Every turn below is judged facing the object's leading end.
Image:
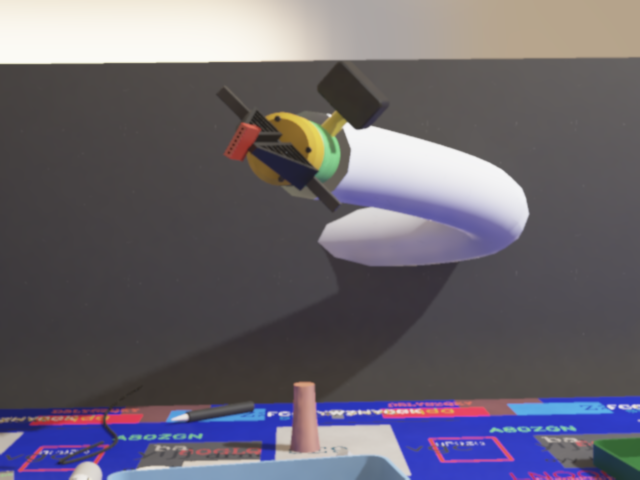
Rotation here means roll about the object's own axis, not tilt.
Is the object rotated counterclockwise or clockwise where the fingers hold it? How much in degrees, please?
13° counterclockwise

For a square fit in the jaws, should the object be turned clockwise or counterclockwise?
Clockwise
